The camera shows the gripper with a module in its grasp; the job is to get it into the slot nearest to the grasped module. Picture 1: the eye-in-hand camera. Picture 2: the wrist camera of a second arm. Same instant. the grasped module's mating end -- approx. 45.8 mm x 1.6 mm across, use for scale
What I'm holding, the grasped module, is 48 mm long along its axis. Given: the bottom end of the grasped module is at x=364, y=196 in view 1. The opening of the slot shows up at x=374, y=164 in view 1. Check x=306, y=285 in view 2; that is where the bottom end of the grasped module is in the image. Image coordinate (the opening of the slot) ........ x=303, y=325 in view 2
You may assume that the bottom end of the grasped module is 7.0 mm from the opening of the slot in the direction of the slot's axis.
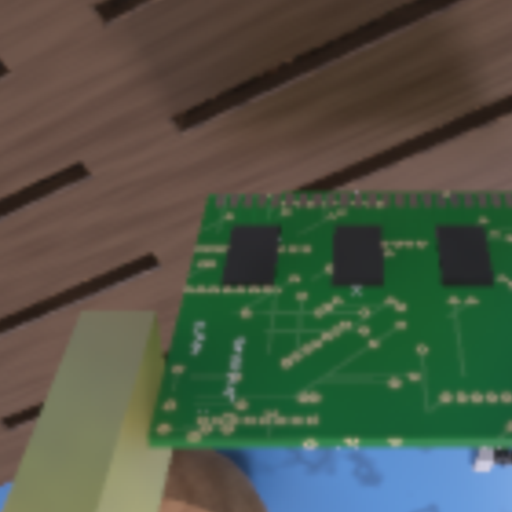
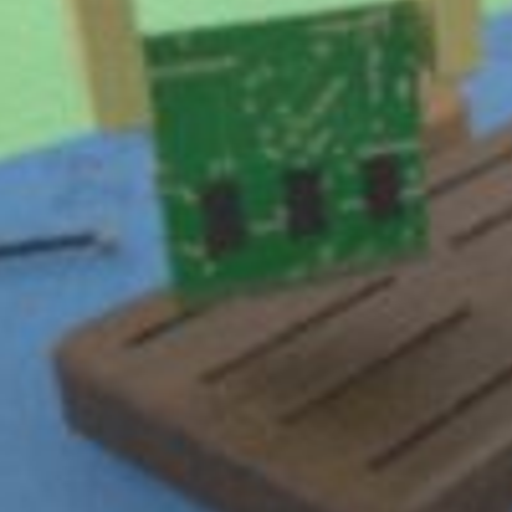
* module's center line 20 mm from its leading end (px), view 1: x=365, y=279
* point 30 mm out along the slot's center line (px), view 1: x=377, y=286
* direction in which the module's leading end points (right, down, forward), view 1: [0.00, -0.56, 0.83]
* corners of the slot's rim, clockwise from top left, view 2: x=195, y=378, x=388, y=273, x=398, y=278, x=206, y=384
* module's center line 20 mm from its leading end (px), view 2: x=295, y=181
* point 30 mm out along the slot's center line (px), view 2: x=286, y=169
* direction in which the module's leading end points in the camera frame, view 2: [0.01, 0.85, 0.52]
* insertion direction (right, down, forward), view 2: [0.01, 0.85, 0.52]
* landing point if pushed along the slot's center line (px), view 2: x=309, y=319
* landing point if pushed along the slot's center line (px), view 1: x=364, y=172
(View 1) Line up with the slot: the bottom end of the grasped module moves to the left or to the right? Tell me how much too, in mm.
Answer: 2 mm right
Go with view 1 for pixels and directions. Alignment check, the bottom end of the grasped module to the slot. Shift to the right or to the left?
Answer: right
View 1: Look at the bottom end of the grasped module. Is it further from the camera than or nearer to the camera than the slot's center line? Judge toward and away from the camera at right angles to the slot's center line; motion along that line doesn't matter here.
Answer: further
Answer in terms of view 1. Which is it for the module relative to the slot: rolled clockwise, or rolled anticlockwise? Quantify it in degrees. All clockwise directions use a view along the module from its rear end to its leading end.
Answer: 27° clockwise
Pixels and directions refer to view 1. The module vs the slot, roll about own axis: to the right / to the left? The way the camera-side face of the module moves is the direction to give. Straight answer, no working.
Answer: right
